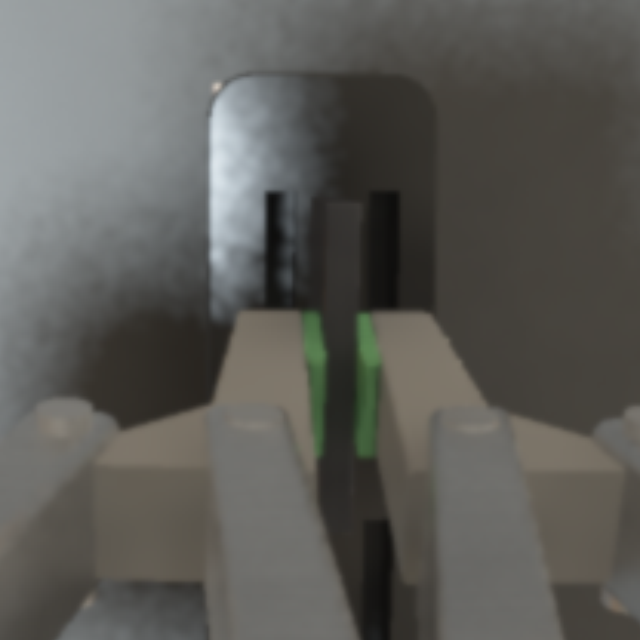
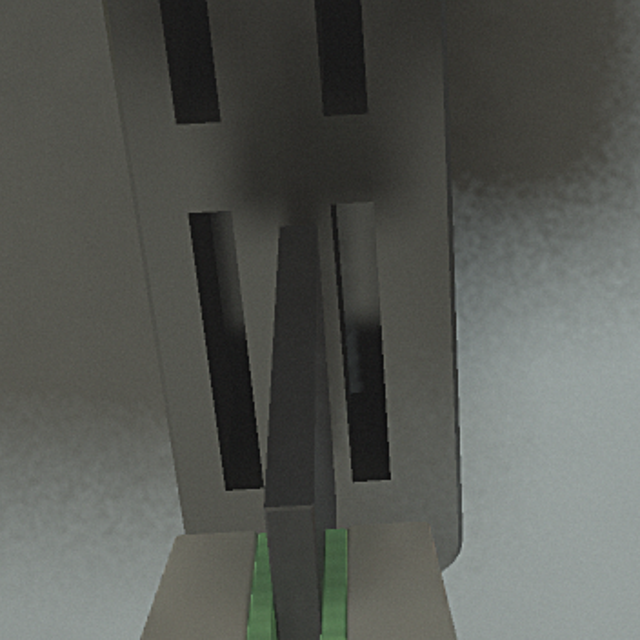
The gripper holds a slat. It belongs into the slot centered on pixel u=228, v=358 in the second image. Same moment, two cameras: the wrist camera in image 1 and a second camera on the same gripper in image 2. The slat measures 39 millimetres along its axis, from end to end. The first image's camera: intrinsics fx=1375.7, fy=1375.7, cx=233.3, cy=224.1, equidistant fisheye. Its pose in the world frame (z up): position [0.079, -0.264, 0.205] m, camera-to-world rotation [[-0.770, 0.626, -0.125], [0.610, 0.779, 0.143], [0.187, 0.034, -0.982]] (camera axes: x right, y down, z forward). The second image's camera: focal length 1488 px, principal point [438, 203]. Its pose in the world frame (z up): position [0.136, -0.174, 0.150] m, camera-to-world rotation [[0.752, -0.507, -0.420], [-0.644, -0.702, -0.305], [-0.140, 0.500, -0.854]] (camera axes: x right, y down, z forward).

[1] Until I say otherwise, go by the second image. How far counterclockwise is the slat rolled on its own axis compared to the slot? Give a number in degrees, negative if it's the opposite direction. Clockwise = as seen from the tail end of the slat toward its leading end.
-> -1
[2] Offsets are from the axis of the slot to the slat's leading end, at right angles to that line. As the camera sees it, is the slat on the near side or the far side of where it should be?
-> the near side
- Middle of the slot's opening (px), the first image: [382, 322]
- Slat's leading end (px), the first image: [321, 329]
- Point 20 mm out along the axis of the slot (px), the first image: [398, 340]
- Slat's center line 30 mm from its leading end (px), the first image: [334, 360]
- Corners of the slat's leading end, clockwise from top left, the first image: [310, 197], [338, 197], [331, 458], [304, 457]
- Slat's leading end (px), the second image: [309, 370]
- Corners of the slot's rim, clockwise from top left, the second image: [187, 213], [231, 210], [264, 488], [225, 490]
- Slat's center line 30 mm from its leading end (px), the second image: [305, 591]
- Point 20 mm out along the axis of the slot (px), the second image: [215, 491]
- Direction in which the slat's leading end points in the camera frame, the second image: [-0.06, -0.50, 0.86]
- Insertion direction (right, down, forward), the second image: [-0.06, -0.50, 0.86]
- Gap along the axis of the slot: 0.0036 m
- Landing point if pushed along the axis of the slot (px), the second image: [309, 349]
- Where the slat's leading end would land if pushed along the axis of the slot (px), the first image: [320, 326]
